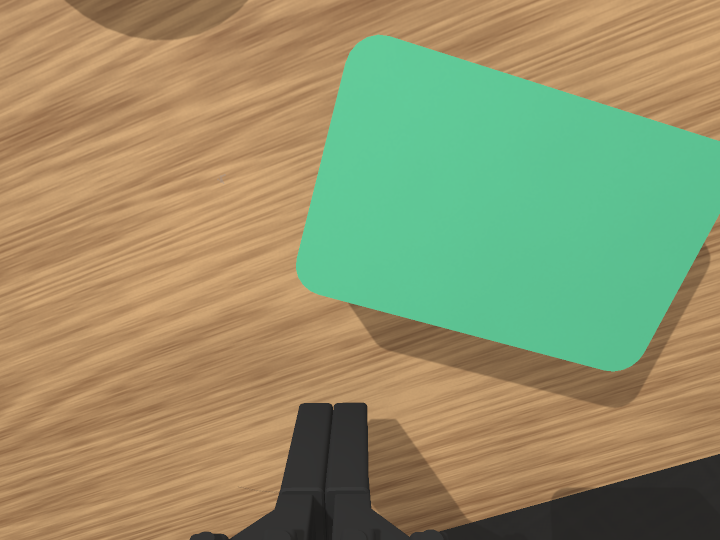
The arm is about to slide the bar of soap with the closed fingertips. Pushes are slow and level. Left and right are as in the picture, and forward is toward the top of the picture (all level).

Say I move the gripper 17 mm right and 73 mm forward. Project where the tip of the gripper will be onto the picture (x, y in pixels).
[396, 191]

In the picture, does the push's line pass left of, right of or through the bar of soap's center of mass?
Left of it

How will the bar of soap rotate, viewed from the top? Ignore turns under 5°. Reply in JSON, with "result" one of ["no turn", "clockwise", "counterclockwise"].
{"result": "clockwise"}
